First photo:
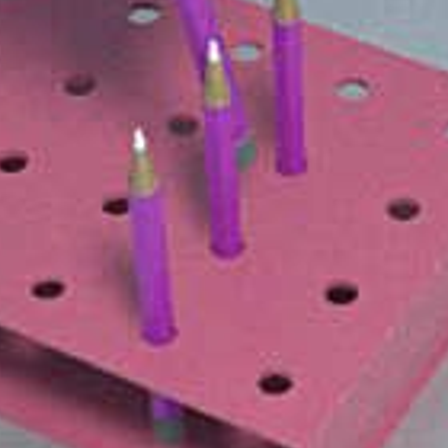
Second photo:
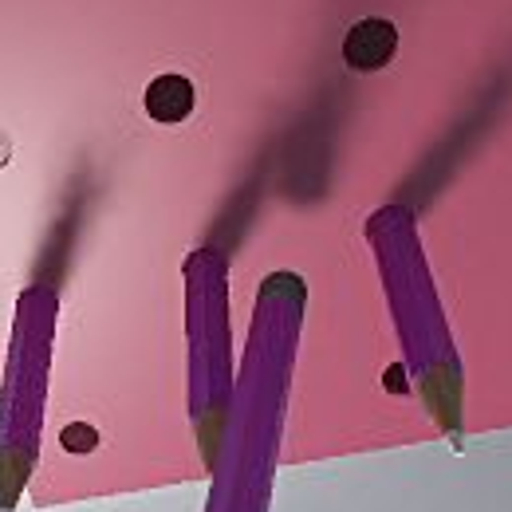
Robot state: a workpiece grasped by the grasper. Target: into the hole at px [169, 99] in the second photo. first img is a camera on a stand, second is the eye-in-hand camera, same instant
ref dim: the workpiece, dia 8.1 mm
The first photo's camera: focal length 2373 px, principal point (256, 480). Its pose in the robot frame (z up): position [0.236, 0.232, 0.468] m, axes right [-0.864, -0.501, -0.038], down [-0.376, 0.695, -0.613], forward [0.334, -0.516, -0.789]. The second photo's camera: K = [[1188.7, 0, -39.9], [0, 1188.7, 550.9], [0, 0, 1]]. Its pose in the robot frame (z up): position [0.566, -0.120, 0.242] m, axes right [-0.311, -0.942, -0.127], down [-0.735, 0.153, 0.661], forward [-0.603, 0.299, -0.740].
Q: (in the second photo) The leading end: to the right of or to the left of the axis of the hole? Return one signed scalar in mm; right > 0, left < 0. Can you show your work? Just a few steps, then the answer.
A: Leading end at (283, 290), hole at (169, 99)
Gap along the axis ≈ 17.5 mm
Pushed straight in, it lands at (275, 241)
Its miss has a component of 93.4 px right
Scale that way ≈ 5.99 px/mm
Offset = 93.4 / 5.99 = 15.6 mm
Answer: 15.6

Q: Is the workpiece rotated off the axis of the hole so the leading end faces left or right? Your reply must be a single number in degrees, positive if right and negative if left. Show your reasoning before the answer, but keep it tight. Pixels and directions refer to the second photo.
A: Leading end at (283, 290)
50 mm back along its center line: (250, 446)
If it were straight, that would be at (309, 473)
The difference has a component of 57.8 px left
At about 7.62 px/mm, that's 57.8 / 7.62 = 7.6 mm
Its rear end leans asin(7.6 / 50) = 9° that way, so its leading end points right
Answer: 9

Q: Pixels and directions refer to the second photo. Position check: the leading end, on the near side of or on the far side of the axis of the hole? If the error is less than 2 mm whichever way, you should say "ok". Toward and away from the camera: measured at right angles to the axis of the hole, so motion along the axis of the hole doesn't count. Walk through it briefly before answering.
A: The second photo: leading end at (283, 290), hole at (169, 99)
The first photo: leading end at (243, 160), hole at (117, 203)
Let g be the gap along the axis, d the offset away from the second photo's camera, and s the offset to the right in the second photo
s ≈ 15.6 mm
In the second photo it looks 31.3 mm out along the axis: 0.36 g + 0.93 d - 0.1 s = 31.3
In the first photo it looks 6.8 mm out along the axis: 0.7 g - 0.48 d + 0.52 s = 6.8
Solving: g = 17.7 mm, d = 28.5 mm
Answer: Far side

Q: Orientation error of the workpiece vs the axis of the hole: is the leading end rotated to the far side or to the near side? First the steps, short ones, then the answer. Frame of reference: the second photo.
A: Leading end at (283, 290)
50 mm back along its center line: (250, 446)
If it were straight, that would be at (309, 473)
The difference has a component of 28.5 px to the near side
At about 5.85 px/mm, that's 28.5 / 5.85 = 4.9 mm
Its rear end leans asin(4.9 / 50) = 6° that way, so its leading end points to the far side
Answer: Far side

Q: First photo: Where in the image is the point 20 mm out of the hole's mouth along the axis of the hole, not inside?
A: (110, 145)

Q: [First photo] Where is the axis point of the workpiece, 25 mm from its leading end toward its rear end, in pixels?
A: (221, 91)

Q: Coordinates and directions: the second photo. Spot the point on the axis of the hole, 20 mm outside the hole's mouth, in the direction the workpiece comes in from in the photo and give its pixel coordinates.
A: (170, 148)

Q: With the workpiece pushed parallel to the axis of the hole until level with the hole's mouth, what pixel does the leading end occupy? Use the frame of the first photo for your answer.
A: (246, 211)

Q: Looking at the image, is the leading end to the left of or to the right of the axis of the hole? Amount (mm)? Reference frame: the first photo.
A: 31.9 mm right

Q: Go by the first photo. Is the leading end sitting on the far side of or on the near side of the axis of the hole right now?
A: Near side

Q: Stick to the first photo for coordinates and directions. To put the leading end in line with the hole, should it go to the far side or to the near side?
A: Far side
